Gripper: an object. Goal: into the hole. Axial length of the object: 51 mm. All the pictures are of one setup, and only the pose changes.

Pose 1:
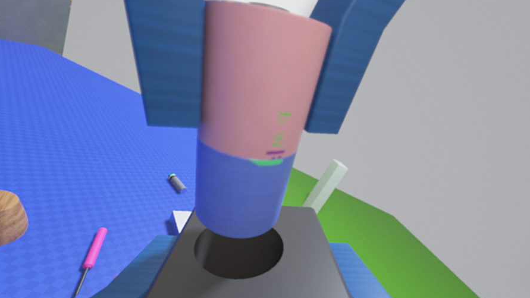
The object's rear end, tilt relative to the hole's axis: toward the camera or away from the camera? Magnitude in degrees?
10 degrees toward
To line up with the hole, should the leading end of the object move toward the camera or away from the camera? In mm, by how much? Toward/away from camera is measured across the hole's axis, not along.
3.2 mm toward
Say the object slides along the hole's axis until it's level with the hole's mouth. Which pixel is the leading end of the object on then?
[237, 236]

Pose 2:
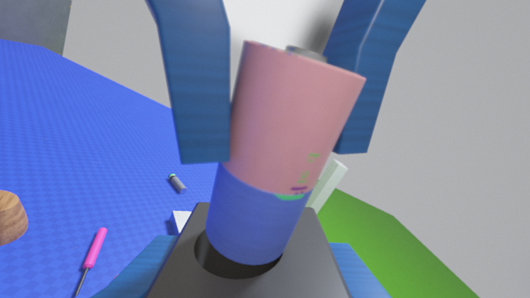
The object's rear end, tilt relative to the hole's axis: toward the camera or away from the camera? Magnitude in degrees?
9 degrees toward
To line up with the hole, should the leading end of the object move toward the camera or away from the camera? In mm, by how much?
0.7 mm toward
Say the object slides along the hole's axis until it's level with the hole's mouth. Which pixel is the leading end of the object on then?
[246, 241]

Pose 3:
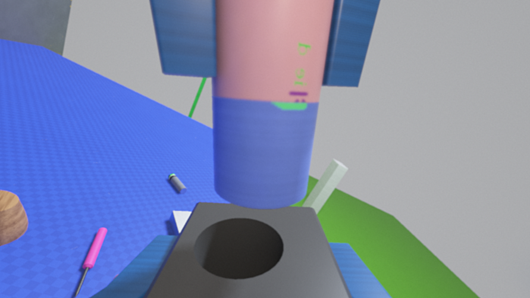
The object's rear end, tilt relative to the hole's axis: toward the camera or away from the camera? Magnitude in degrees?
0 degrees
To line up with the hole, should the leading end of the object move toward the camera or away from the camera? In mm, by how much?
0.2 mm away
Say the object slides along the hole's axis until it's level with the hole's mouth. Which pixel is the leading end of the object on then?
[256, 243]

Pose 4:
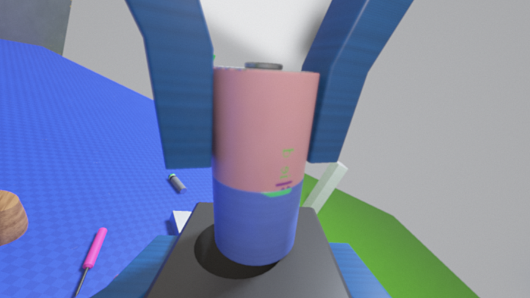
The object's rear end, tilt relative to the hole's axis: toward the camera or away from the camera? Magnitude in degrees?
4 degrees toward
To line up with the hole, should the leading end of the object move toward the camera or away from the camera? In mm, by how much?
3.2 mm toward
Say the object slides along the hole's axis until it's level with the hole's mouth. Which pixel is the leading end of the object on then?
[254, 236]

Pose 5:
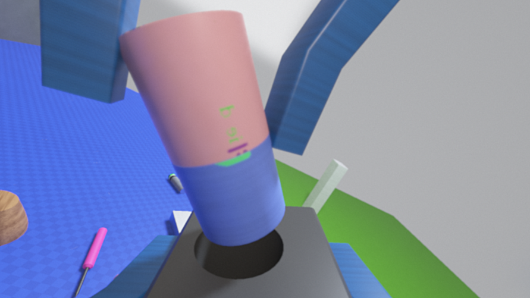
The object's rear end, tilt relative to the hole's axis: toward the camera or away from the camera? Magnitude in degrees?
6 degrees toward
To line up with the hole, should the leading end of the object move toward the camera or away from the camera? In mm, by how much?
1.8 mm toward
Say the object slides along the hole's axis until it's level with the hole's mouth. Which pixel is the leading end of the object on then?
[243, 239]

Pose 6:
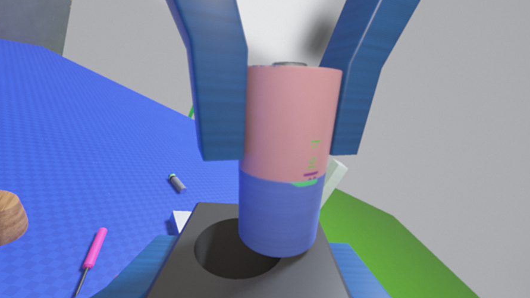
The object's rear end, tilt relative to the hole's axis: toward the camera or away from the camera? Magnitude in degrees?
1 degree toward
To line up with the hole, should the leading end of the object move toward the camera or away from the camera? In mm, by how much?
5.8 mm toward
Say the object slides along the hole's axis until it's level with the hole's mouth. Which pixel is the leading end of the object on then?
[276, 233]

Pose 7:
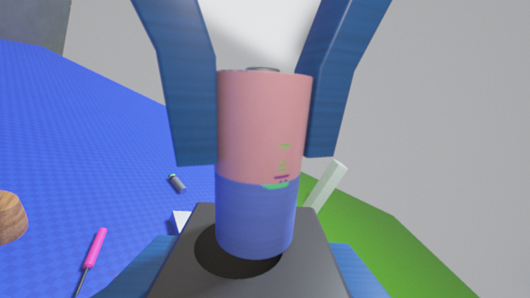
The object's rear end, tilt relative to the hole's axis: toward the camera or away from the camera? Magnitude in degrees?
0 degrees
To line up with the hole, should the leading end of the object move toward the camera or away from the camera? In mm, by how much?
5.3 mm toward
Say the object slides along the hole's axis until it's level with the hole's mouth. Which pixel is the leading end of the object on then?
[254, 232]
